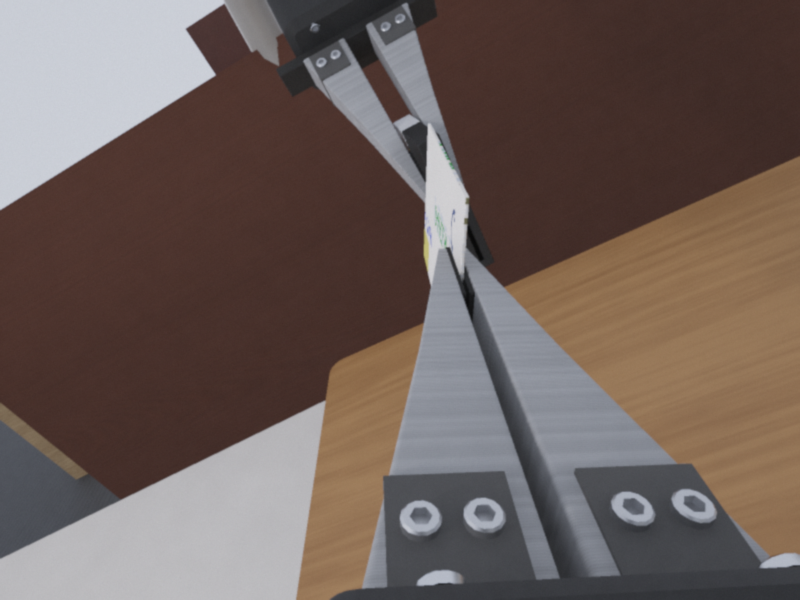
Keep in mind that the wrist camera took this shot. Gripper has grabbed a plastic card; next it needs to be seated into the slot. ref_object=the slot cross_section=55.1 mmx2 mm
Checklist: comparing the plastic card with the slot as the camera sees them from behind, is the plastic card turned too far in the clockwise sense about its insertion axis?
Yes
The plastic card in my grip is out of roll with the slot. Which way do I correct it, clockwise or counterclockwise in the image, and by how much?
Counterclockwise, by 26.2°.
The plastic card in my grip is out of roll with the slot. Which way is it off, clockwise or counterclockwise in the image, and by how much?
Clockwise, by 26.2°.
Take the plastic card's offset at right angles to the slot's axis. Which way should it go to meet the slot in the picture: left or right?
Right
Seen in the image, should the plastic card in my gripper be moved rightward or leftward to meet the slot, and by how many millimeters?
Rightward, 15 mm
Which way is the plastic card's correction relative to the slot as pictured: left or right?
Right
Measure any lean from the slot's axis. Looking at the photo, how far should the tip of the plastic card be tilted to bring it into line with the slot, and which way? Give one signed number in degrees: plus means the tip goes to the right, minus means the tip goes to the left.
-6.5°
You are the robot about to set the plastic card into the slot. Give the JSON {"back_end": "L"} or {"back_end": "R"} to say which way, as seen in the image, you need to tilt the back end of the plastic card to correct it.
{"back_end": "R"}
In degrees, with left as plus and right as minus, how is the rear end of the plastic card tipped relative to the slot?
+6.5°
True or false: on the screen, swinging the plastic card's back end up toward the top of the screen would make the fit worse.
False
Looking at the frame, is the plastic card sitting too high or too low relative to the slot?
Too high
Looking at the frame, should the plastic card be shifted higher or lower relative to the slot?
Lower
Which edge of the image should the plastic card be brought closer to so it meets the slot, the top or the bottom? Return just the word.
bottom
